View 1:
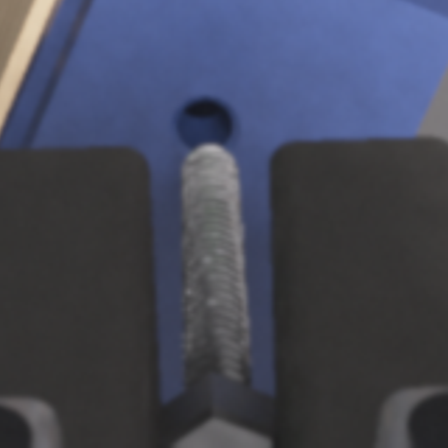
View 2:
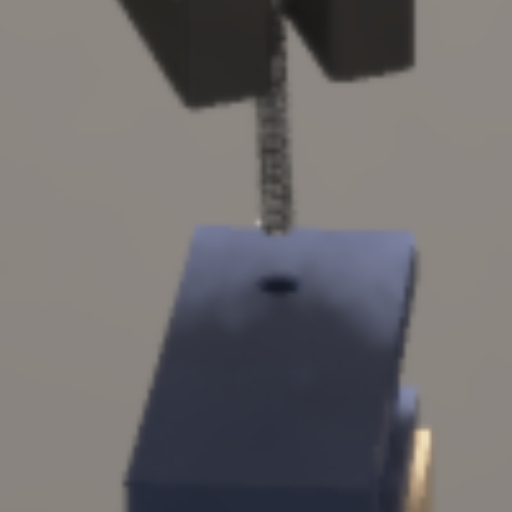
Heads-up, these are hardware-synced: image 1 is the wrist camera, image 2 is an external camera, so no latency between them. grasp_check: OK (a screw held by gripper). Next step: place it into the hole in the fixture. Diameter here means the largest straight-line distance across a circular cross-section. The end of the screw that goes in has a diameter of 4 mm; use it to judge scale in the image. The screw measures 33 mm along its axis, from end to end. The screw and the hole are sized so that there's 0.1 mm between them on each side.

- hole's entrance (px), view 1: (205, 129)
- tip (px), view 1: (209, 169)
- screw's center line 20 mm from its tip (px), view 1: (215, 330)
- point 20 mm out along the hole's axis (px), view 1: (219, 261)
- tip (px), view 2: (277, 228)
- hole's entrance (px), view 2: (279, 283)
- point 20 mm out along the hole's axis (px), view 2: (274, 125)
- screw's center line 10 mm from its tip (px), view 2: (273, 151)
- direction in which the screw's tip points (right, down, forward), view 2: [-0.02, 0.86, 0.51]
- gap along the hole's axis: 7.0 mm
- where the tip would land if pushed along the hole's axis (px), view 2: (279, 283)
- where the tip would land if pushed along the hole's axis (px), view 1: (205, 128)

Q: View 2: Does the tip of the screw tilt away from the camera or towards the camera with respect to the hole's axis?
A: away

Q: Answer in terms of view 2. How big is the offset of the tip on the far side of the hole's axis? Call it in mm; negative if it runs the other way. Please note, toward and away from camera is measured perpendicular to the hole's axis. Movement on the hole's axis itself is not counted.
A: 0.1
